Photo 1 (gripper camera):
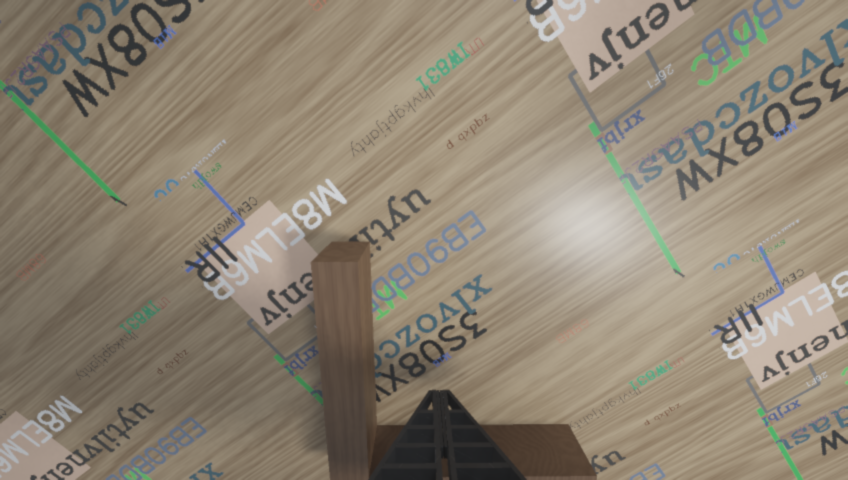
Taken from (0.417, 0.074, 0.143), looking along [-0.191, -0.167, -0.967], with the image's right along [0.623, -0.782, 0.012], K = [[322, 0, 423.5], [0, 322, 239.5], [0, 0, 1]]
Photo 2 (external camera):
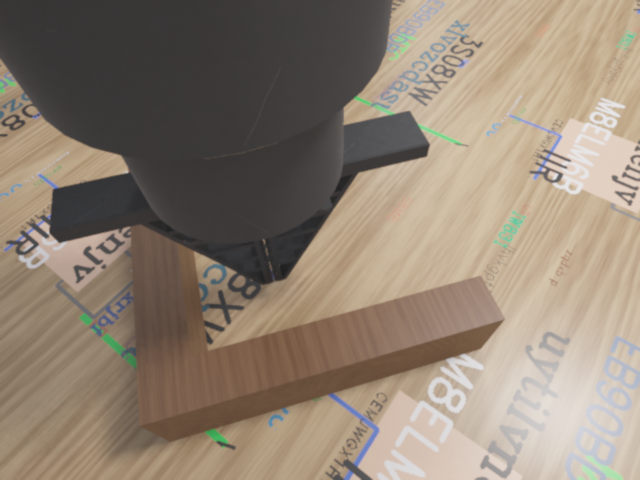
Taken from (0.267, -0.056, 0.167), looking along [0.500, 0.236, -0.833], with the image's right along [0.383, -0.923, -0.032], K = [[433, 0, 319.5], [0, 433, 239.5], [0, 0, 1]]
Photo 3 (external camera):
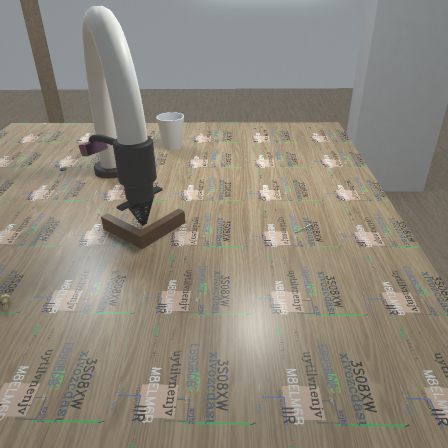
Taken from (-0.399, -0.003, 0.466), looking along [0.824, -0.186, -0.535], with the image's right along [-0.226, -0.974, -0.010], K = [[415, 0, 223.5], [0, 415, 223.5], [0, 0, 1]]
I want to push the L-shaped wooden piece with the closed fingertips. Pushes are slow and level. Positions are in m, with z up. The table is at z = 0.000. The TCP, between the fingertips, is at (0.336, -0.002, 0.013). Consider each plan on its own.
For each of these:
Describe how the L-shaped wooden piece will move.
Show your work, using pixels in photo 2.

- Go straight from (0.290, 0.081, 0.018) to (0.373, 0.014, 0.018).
Center of mass: (246, 308)
Path: (28, 298) to (275, 192)
Looking along the push, its line passes 0.044 m left of the center of mass.
Pushing on the left turns it clockwise.
Answer: It slides, and turns clockwise by about 40° (seen from above).

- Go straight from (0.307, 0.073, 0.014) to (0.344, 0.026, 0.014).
Center of mass: (246, 308)
Path: (77, 274) to (221, 239)
Looking along the push, its line passes 0.035 m left of the center of mass.
Pushing on the left turns it clockwise.
Answer: It slides, and turns clockwise by about 25° (seen from above).
